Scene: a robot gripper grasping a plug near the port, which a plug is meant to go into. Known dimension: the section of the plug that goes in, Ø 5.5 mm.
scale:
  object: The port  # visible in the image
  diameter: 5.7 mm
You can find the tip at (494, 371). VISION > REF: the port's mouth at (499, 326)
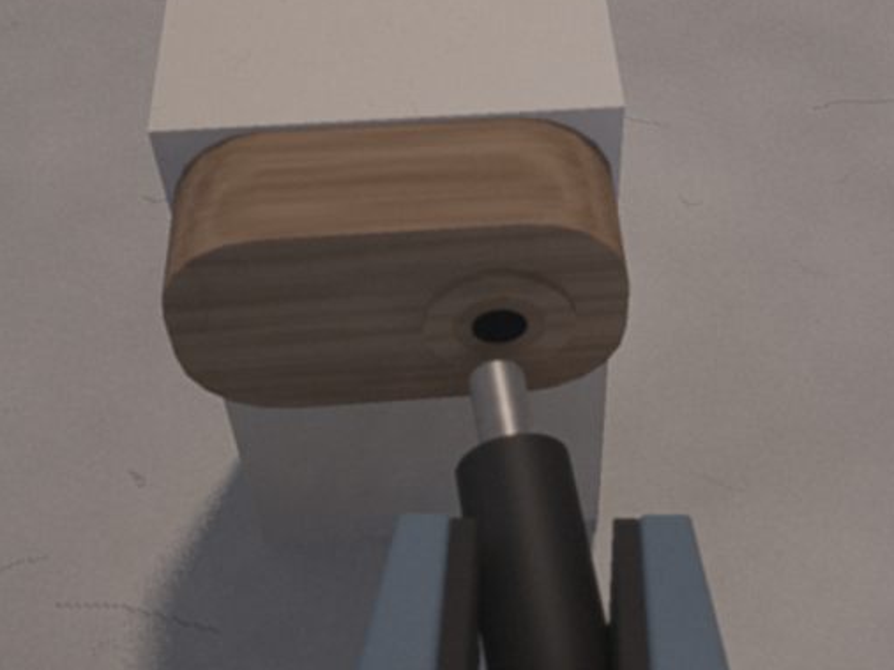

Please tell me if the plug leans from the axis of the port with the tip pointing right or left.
Left
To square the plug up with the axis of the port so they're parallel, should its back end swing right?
No
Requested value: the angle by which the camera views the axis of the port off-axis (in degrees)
53°
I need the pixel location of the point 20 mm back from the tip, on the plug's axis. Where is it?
(528, 551)
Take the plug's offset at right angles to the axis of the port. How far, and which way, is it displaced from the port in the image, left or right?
0.8 mm left
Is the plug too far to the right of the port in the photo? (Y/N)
N
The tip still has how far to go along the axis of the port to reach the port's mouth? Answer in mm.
4.2 mm
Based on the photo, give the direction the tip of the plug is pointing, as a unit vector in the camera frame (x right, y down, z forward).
[-0.20, -0.73, 0.66]
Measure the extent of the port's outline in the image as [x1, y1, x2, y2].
[471, 308, 527, 343]
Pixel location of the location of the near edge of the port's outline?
(498, 308)
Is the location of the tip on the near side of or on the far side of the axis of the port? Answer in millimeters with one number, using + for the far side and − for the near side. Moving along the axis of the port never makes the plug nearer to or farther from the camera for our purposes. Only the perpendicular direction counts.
1.8
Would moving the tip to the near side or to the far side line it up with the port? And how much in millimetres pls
Near side, 1.8 mm
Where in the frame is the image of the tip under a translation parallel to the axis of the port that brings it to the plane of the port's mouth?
(492, 337)
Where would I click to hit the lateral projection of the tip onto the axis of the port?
(502, 360)
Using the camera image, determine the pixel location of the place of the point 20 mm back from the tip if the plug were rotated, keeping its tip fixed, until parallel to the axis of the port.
(508, 553)
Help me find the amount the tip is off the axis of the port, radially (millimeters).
2.0 mm
